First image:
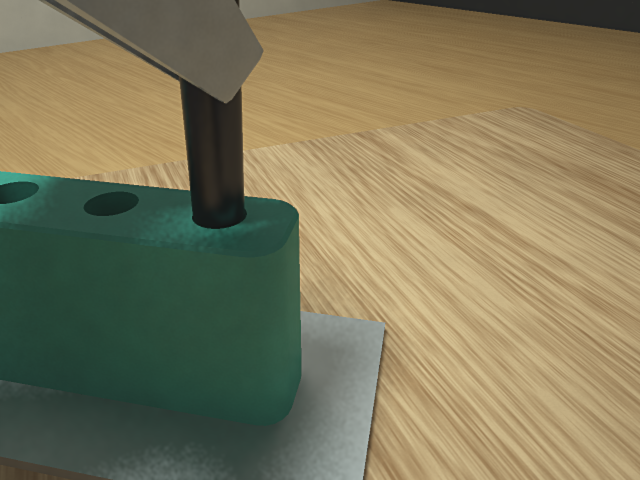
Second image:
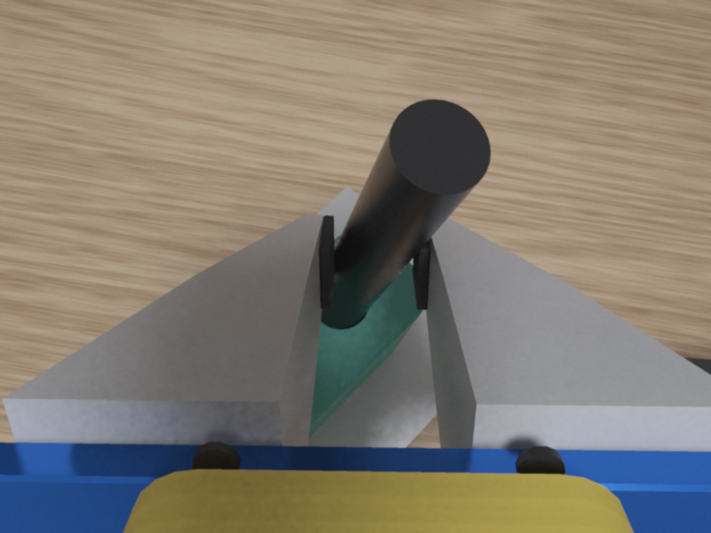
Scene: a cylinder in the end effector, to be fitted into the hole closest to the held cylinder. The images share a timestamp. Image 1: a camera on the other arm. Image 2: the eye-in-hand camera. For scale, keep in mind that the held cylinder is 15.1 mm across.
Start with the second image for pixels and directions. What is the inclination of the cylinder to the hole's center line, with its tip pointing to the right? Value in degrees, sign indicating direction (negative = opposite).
-6

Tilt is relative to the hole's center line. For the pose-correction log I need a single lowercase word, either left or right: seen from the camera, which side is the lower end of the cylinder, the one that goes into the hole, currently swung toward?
left
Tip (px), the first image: [218, 211]
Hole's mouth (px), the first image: [219, 215]
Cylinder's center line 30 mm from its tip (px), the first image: [212, 116]
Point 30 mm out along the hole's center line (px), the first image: [208, 116]
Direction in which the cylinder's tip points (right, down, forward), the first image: [-0.07, 0.80, 0.60]
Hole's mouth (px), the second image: [340, 301]
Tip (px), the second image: [340, 300]
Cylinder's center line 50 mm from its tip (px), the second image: [377, 243]
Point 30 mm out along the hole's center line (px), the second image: [346, 271]
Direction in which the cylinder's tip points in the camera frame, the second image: [-0.17, 0.28, 0.94]
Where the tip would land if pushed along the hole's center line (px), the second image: [340, 301]
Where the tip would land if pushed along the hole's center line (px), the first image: [219, 214]

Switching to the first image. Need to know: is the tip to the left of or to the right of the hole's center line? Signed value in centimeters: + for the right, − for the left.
-0.02
